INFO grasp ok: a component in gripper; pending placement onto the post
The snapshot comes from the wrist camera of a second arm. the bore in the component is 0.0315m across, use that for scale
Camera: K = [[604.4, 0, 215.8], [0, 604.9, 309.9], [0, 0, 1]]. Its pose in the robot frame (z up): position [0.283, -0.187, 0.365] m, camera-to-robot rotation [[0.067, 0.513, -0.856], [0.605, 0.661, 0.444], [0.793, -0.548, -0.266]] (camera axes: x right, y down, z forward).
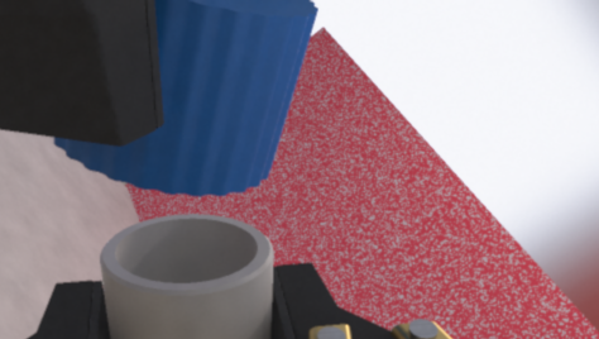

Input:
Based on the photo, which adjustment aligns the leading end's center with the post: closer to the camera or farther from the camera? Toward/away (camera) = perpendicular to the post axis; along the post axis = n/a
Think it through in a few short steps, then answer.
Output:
Leading end at (162, 140), post at (186, 247)
Gap along the axis ≈ 20.2 mm
Pushed straight on, it lands at (170, 256)
Its miss has a component of 7.8 px closer to the camera
Scale that way ≈ 2.58 px/mm
Offset = 7.8 / 2.58 = 3.0 mm
=> farther
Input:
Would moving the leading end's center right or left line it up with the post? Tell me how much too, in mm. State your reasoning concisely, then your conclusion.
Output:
Leading end at (162, 140), post at (186, 247)
Gap along the axis ≈ 20.2 mm
Pushed straight on, it lands at (170, 256)
Its miss has a component of 16.3 px left
Scale that way ≈ 5.68 px/mm
Offset = 16.3 / 5.68 = 2.9 mm
=> right, 2.9 mm
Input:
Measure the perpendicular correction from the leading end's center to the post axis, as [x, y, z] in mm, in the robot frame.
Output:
[-3.1, 1.6, 2.3]
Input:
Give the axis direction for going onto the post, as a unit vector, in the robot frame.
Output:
[-0.03, 0.81, -0.59]
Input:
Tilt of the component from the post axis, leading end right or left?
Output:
left
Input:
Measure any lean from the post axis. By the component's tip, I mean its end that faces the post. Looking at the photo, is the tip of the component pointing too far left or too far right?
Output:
It's pointing too far left.
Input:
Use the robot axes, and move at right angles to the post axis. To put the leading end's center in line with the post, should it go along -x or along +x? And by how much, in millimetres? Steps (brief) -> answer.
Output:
Move right ≈ 2.9 mm, along [-0.01, 0.59, 0.81]
Move farther from the camera ≈ 3.0 mm, along [-1.00, -0.03, 0.01]
x: 2.9 × -0.01 + 3.0 × -1.0 = -3.0 mm
=> -x, 3.0 mm
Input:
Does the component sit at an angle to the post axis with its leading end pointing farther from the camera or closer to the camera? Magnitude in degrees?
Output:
farther, 6 degrees
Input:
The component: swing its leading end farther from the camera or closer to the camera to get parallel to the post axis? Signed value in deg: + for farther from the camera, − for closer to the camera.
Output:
-6
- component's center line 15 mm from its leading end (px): (180, 41)
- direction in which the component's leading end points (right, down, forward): [-0.22, 0.77, 0.59]
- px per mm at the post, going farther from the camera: 2.5
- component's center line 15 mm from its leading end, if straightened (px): (155, 36)
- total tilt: 15 degrees
